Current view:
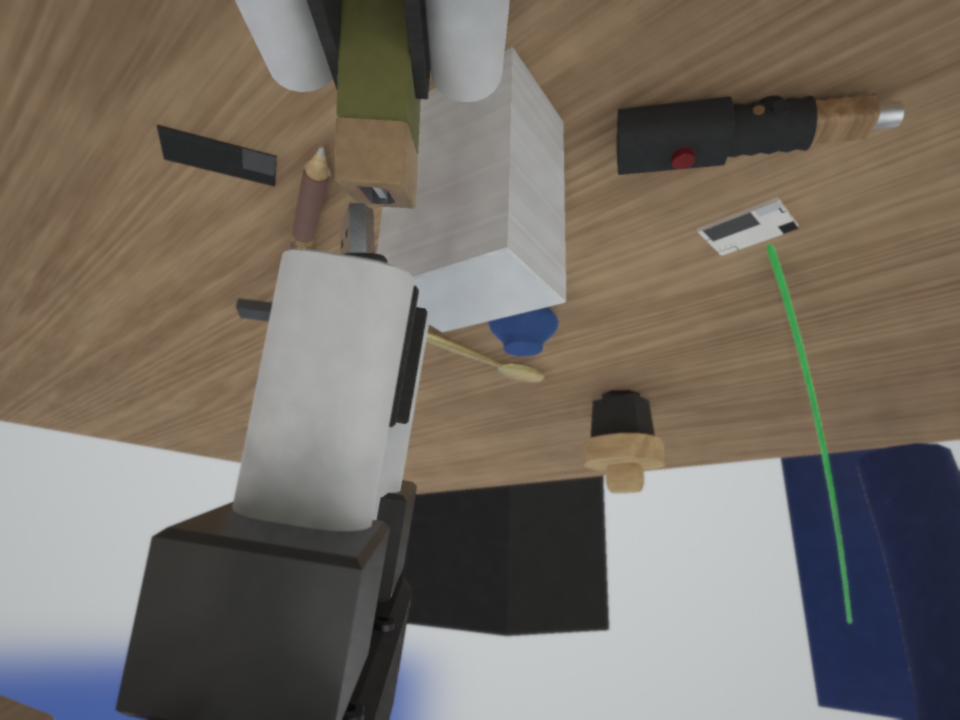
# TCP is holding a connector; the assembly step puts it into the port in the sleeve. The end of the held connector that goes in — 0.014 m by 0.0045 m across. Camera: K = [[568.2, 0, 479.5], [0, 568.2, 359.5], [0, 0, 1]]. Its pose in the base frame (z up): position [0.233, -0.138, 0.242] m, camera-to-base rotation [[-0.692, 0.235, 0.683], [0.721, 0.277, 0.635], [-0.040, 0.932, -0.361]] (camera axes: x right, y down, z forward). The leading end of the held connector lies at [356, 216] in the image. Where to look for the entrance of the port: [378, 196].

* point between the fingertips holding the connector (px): [370, 290]
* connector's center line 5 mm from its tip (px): [357, 243]
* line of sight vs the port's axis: 79°
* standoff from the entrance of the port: 4.0 mm
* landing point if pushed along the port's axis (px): [357, 194]
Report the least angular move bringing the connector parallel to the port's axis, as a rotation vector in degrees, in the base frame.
[-2, 10, -2]
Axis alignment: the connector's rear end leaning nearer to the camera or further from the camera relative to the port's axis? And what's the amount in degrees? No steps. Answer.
10° nearer
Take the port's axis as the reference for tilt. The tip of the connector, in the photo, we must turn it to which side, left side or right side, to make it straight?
right
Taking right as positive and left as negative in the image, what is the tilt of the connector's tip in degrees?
-4°
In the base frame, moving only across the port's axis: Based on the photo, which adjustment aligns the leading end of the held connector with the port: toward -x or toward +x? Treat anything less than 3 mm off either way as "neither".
neither
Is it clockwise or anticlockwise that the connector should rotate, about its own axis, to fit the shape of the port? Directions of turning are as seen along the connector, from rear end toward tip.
anticlockwise
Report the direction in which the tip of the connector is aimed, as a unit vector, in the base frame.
[-0.15, -0.26, -0.96]
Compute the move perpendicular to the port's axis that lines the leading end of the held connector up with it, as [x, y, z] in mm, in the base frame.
[-2.3, 3.1, -0.2]
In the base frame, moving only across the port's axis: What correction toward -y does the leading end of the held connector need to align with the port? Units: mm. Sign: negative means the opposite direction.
-3.1
